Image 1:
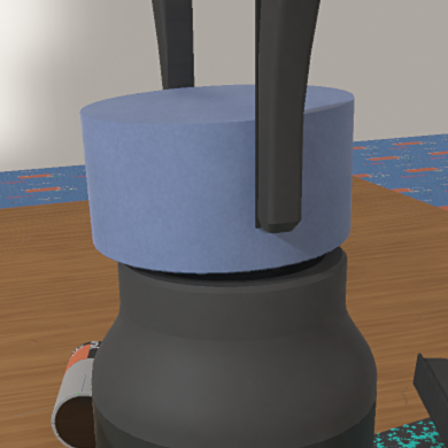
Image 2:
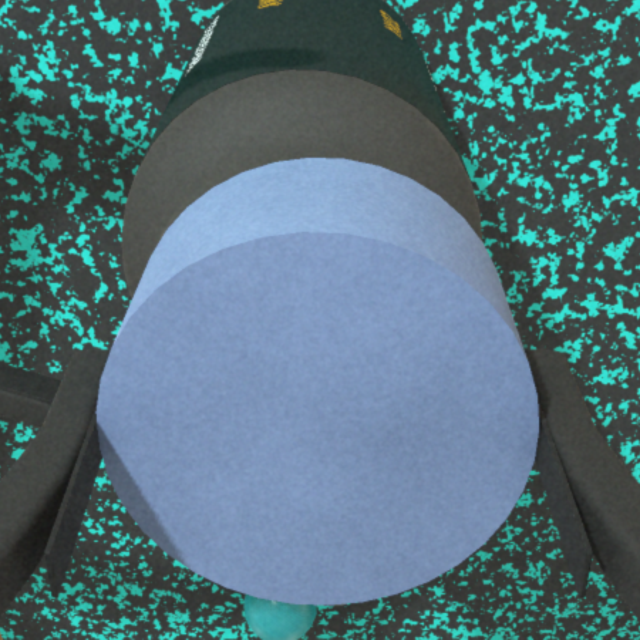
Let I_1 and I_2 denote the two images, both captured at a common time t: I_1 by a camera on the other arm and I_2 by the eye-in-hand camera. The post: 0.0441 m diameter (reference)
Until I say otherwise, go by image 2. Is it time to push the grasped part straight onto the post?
No. Move the grasped part 0.003 m to the left and 0.001 m further from the camera. Then slide it straight on.

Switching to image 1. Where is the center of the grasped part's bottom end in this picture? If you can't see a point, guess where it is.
[220, 231]

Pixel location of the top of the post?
[230, 251]

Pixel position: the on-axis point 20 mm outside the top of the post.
[229, 146]

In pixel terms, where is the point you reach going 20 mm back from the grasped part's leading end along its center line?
[216, 127]

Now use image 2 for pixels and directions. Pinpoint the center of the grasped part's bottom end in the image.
[320, 333]

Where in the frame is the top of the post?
[299, 329]

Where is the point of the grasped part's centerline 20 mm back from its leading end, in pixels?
[317, 414]

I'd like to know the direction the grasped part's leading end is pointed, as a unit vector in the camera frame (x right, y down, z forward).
[0.02, -0.44, 0.90]

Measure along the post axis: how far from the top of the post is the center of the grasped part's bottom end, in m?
0.003 m

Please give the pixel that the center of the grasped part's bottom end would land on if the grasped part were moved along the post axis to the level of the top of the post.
[320, 321]

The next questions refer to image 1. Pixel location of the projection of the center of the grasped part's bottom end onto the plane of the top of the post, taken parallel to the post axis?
[220, 248]

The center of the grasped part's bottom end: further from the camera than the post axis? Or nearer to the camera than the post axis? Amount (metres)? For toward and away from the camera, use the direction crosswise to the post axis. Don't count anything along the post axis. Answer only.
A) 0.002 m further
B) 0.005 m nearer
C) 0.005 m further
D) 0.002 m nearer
A

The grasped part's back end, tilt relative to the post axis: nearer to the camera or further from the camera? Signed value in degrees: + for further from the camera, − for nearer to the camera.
-1.5

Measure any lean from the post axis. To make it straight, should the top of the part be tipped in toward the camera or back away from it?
It should be tipped 1.5 degrees back away from the camera.
